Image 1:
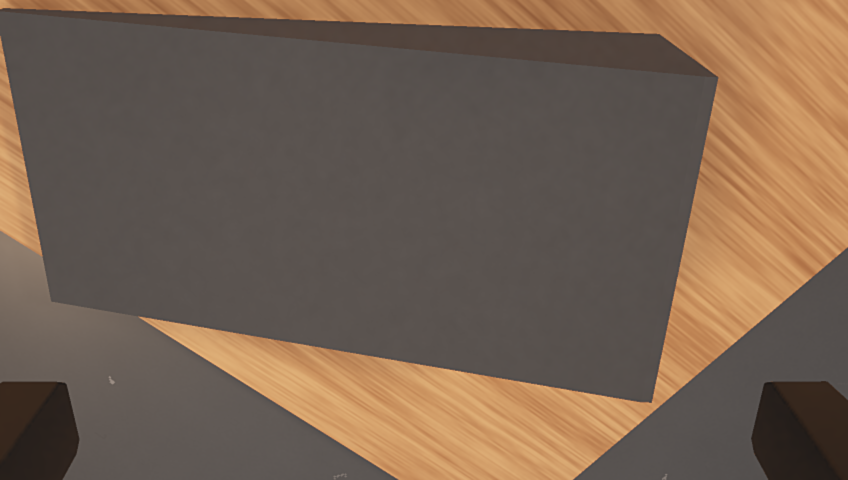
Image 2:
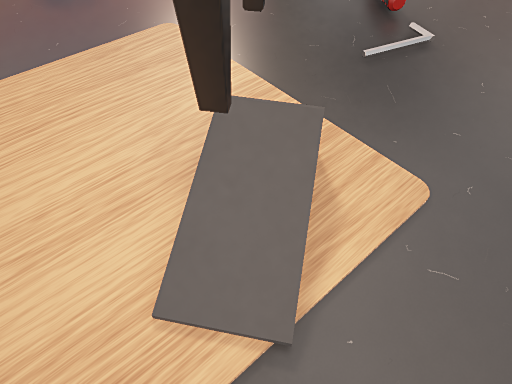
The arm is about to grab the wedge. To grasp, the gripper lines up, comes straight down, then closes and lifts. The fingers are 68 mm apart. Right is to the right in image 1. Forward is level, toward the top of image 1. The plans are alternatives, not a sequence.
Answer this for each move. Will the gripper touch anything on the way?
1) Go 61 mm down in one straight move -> Yes
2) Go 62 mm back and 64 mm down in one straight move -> No
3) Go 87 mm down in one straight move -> Yes
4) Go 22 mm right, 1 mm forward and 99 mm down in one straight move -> Yes
